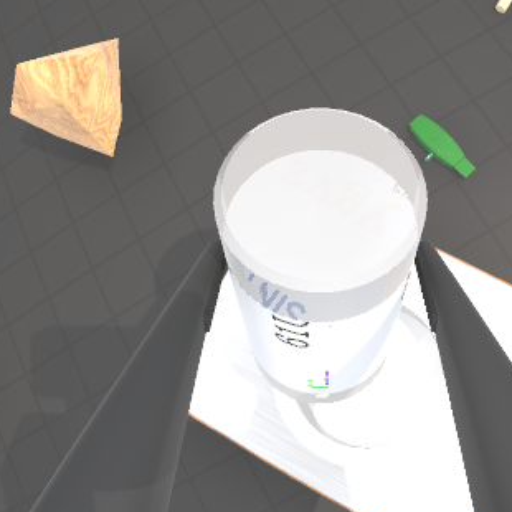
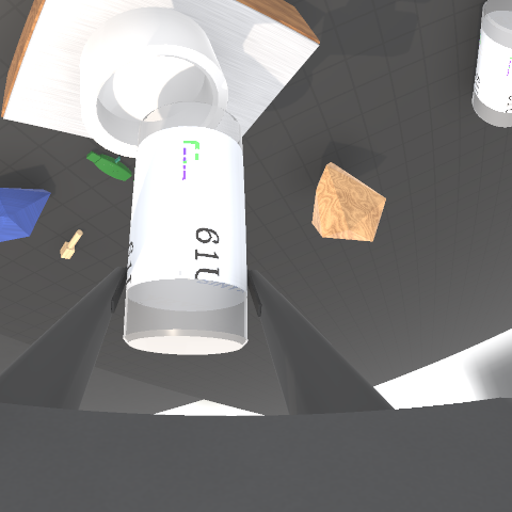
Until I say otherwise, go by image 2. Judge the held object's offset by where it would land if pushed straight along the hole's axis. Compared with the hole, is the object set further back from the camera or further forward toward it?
Further back
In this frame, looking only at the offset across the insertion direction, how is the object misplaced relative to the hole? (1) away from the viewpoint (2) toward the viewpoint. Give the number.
1
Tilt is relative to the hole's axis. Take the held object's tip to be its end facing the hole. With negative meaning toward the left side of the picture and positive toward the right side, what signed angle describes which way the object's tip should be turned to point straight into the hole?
-13°
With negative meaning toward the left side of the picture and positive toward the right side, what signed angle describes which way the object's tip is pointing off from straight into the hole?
+13°
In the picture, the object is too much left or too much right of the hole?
Too much right
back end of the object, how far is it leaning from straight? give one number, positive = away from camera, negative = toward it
+9°
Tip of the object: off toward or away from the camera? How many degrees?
Toward, 9°
